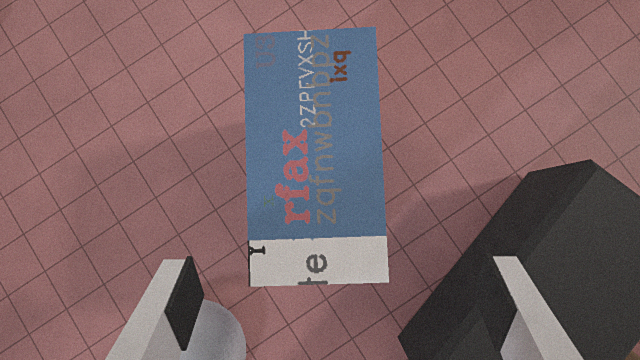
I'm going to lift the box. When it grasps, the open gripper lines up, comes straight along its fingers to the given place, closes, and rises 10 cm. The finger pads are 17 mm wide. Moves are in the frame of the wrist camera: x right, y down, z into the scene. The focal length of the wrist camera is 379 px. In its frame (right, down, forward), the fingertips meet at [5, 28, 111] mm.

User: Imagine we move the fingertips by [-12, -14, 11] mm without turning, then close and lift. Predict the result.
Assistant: It's held firmly, and lifts cleanly.

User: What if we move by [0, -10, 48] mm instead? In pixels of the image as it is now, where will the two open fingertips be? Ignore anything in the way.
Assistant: [234, 224] and [430, 222]

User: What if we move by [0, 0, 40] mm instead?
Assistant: [230, 250] and [436, 248]
